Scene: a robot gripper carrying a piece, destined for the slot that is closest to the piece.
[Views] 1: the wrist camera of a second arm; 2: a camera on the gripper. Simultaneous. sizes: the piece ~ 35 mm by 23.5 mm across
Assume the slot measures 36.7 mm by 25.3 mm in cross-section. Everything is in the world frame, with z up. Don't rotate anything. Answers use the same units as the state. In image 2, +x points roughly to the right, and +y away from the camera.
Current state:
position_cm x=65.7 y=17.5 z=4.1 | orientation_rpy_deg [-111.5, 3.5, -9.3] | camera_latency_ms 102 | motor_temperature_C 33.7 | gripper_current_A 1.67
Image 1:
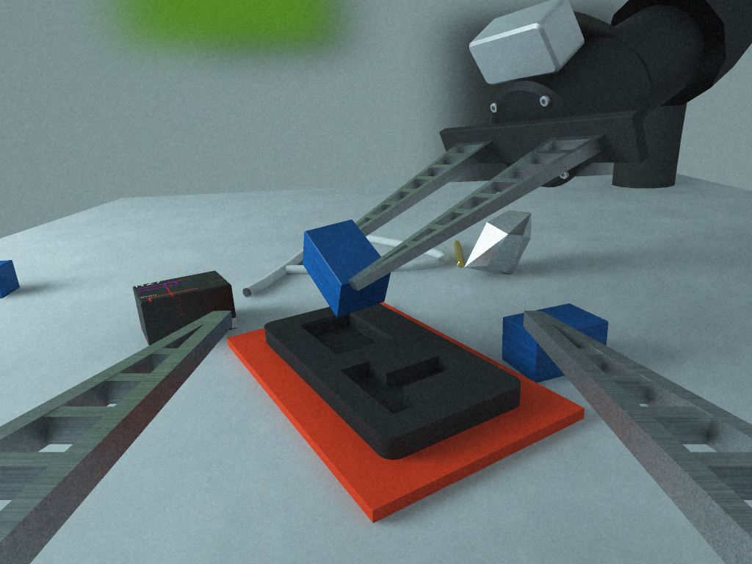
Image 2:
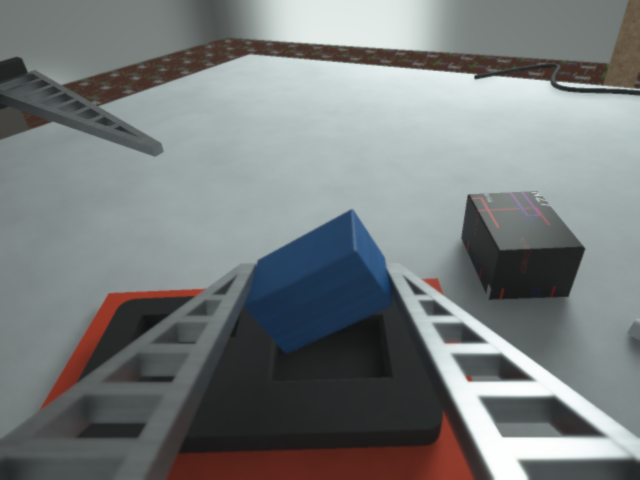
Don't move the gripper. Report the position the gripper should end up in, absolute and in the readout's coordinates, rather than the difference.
x=65.7 y=17.5 z=4.1
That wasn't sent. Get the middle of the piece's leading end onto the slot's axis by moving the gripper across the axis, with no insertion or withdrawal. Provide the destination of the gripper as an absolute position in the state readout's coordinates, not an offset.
x=65.4 y=17.9 z=4.1
